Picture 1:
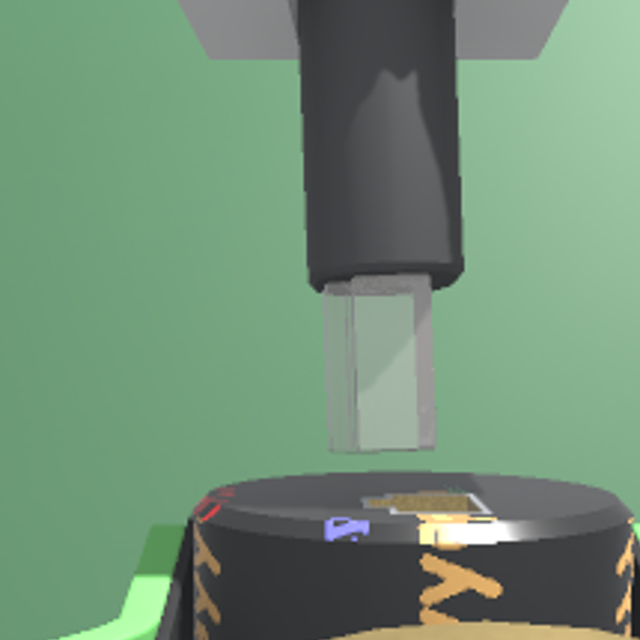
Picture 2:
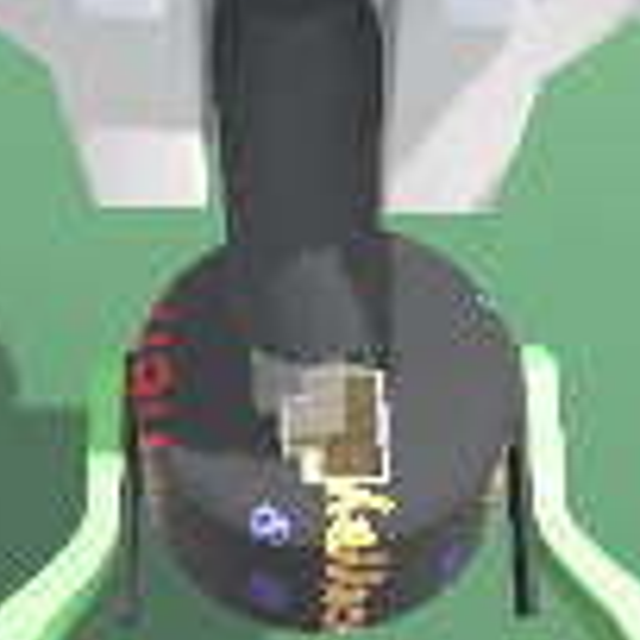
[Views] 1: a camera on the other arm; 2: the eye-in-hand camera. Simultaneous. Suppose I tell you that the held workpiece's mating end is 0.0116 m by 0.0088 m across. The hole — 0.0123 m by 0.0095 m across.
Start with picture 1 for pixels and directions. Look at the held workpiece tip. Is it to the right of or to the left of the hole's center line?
Left

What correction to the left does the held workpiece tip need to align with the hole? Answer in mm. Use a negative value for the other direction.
-3.9

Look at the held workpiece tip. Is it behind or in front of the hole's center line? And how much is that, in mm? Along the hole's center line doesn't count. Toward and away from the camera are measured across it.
1.1 mm behind

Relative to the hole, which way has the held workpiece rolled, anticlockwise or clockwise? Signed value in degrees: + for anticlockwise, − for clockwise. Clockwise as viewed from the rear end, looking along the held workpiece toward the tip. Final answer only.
4

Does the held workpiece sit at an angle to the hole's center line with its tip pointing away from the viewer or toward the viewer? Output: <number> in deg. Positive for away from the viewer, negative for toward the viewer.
-4

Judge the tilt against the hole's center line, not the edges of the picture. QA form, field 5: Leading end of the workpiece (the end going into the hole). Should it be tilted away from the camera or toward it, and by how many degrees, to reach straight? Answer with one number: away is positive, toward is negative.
4°

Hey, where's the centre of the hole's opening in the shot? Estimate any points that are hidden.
[434, 503]

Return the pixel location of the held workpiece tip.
[391, 450]

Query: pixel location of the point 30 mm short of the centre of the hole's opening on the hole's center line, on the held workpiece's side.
[436, 160]

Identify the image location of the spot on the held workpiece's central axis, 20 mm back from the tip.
[382, 228]

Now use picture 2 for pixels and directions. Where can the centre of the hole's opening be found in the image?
[345, 424]

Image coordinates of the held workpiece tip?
[308, 390]

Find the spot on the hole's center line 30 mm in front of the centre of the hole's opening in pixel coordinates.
[357, 248]

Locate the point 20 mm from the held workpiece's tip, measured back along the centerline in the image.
[303, 261]

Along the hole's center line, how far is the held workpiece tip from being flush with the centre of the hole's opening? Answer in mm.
4.6 mm

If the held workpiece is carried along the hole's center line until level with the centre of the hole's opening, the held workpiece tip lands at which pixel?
[308, 414]

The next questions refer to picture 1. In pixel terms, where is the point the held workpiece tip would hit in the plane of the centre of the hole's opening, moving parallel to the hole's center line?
[390, 501]

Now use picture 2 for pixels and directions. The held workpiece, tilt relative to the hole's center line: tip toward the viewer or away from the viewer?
Toward

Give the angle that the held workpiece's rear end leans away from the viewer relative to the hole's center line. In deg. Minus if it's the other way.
4
